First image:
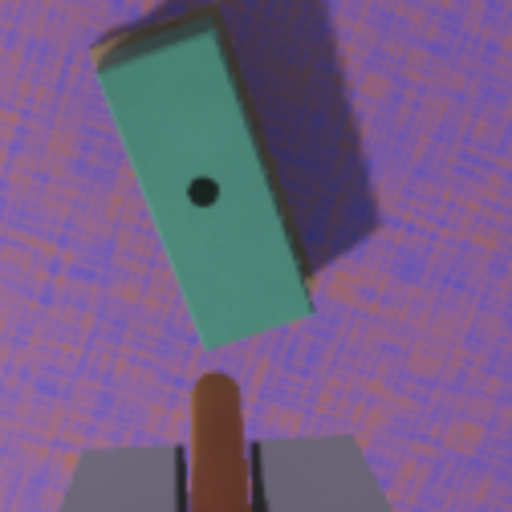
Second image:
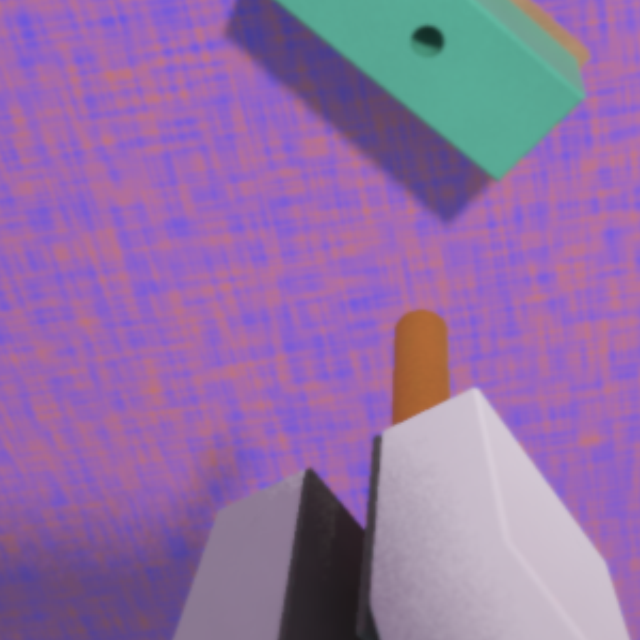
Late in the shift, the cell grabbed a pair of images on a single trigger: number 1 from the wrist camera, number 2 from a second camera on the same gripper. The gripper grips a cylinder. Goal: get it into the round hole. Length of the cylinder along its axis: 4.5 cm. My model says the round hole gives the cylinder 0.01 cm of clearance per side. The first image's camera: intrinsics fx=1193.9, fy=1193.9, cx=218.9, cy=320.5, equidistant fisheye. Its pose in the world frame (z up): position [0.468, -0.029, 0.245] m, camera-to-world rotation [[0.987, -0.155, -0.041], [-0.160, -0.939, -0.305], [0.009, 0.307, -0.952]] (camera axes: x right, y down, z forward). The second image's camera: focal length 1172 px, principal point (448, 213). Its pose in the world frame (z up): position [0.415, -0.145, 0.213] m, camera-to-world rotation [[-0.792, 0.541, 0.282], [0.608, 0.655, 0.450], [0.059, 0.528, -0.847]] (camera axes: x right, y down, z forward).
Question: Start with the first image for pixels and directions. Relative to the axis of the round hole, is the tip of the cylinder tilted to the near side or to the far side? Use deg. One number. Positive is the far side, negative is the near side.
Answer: 1
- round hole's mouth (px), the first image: (203, 191)
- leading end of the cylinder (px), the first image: (216, 394)
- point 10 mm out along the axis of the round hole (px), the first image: (204, 207)
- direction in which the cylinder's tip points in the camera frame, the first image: [-0.02, -0.36, 0.93]
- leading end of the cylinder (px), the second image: (421, 331)
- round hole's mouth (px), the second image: (427, 41)
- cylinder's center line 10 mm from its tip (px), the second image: (421, 388)
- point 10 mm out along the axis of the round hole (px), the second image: (426, 62)
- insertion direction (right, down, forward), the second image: [0.00, -0.48, 0.88]
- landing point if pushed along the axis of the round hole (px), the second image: (431, 41)
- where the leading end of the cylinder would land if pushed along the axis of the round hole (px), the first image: (200, 190)
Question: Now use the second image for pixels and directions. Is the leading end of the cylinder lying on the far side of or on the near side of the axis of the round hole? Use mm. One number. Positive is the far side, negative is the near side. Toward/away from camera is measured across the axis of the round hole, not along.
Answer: 0
